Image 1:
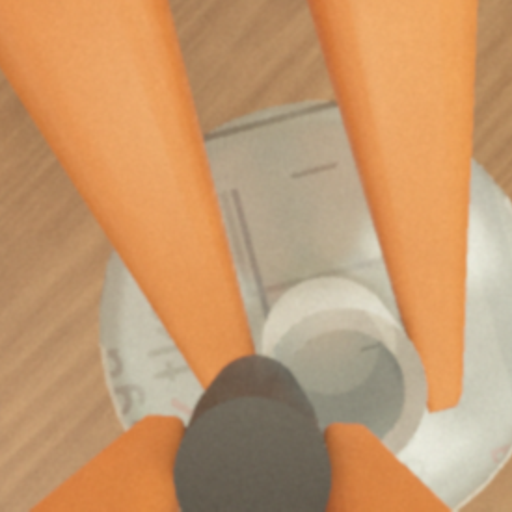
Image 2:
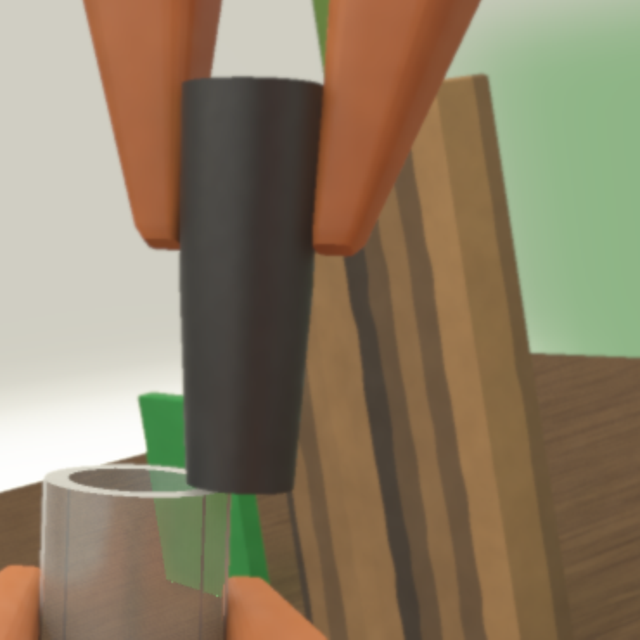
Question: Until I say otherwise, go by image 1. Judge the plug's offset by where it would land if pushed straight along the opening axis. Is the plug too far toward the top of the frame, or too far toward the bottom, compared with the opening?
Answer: Too far toward the bottom
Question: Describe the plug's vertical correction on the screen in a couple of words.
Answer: Move it up
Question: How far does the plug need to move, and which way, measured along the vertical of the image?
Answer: 1 mm toward the top
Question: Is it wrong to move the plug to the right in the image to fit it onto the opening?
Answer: No
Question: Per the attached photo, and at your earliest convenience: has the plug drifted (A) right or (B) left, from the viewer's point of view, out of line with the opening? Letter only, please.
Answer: B
